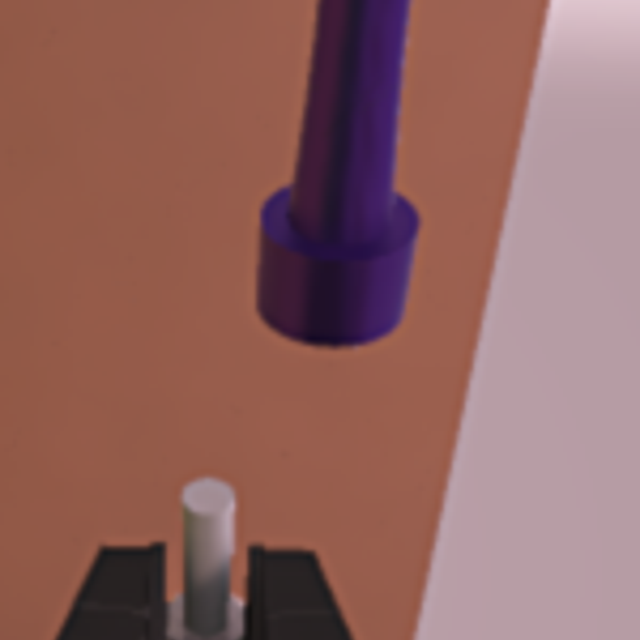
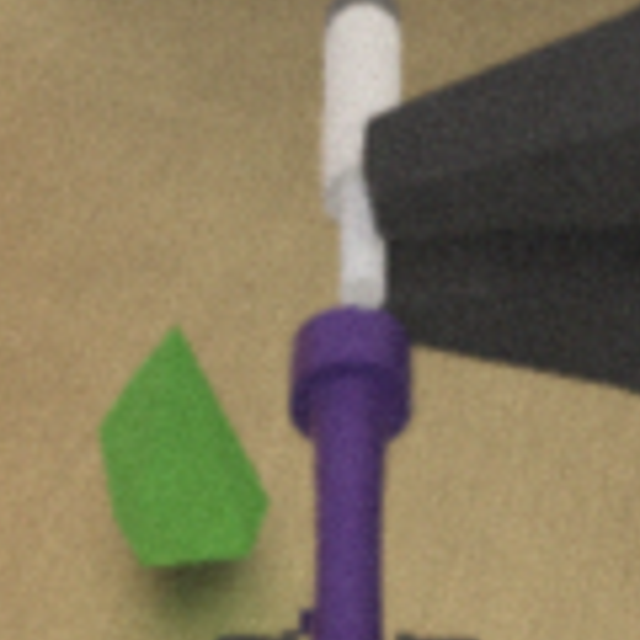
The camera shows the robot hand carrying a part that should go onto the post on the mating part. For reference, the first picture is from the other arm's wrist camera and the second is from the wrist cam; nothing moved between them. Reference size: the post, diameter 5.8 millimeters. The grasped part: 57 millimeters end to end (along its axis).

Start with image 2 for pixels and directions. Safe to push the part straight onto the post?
No. Shift the part 1.3 mm right and 11.3 mm farther from the camera. Then guide it straight on.
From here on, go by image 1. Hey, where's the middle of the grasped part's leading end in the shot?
x=329, y=305
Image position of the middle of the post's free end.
x=208, y=496
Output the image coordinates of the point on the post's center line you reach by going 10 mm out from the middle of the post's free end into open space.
x=209, y=428
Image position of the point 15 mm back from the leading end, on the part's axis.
x=345, y=160
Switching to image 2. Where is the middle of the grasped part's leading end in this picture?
x=350, y=352
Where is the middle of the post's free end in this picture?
x=361, y=295
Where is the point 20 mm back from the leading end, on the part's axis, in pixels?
x=349, y=475
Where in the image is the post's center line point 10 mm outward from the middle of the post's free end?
x=361, y=344
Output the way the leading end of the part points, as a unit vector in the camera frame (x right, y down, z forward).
[0.03, -0.80, 0.60]
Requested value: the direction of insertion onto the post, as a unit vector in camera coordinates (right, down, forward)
[0.03, -0.80, 0.60]
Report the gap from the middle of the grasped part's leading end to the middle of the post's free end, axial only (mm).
24.7
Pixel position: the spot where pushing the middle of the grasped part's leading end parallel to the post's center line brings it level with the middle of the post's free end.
x=352, y=223
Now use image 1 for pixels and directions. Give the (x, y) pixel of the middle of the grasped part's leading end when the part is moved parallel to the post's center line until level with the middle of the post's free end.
x=308, y=490
